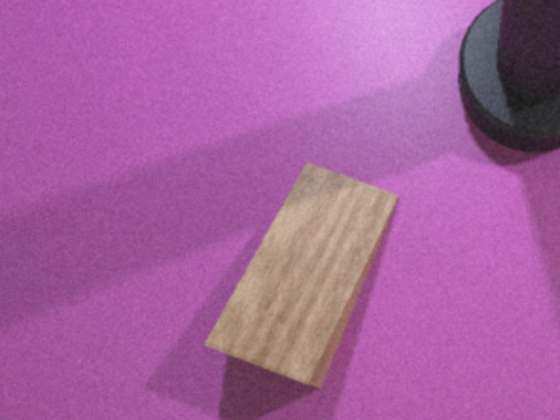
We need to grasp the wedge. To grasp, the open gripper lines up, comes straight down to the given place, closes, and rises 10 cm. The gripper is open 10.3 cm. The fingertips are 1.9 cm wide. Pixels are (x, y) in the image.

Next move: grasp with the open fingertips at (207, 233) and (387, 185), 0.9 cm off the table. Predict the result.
It slips out of the fingers as they lift.
